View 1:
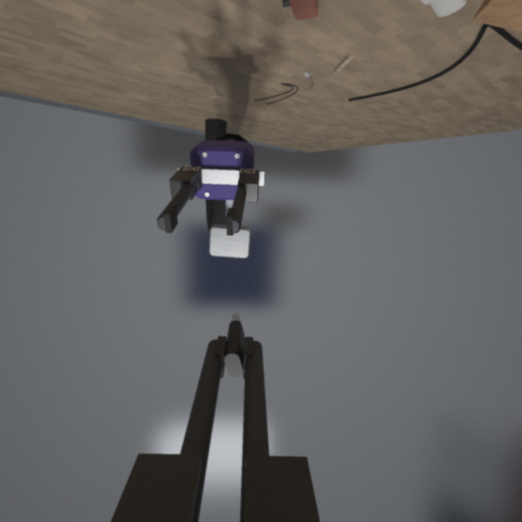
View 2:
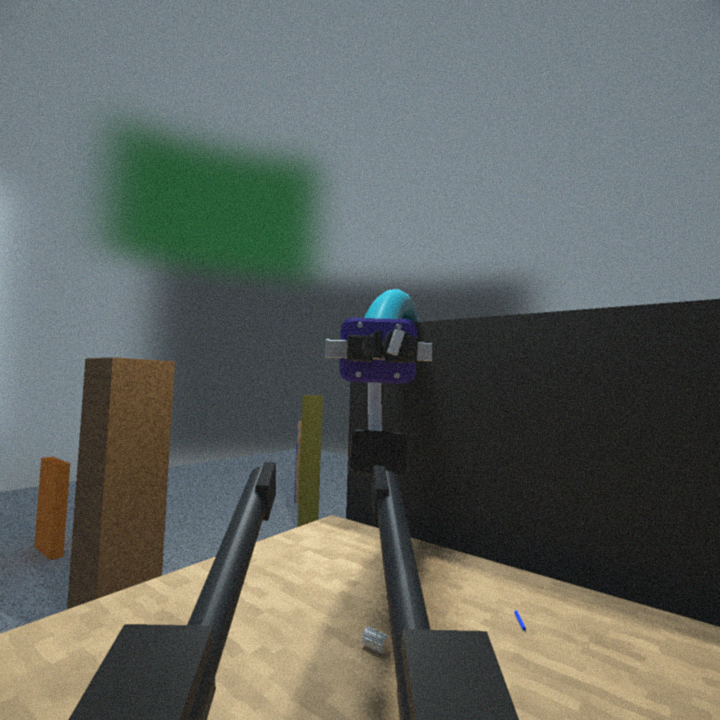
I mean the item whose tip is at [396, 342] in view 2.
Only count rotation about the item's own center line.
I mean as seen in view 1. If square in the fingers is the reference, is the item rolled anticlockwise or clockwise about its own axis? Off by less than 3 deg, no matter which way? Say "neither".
Anticlockwise
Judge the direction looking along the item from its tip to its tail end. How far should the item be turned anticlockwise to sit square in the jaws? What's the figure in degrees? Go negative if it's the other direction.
16
